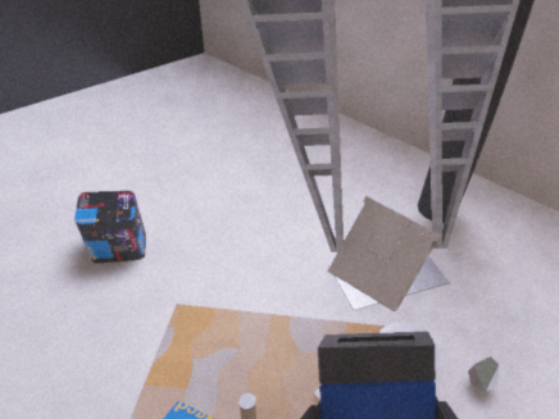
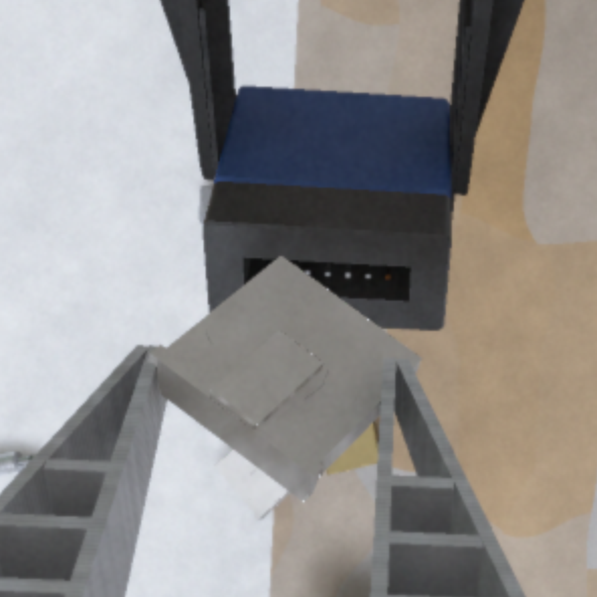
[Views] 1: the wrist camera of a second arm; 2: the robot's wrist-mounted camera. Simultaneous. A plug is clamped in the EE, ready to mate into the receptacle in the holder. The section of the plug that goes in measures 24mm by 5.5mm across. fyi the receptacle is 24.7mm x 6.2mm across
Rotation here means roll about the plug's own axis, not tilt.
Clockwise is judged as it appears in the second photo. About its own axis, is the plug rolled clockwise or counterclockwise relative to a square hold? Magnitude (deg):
15° clockwise
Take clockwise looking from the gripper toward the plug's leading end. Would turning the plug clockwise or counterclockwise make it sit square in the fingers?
Counterclockwise
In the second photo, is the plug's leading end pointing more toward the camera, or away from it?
Away
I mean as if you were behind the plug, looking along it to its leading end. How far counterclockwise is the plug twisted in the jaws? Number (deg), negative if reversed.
-15
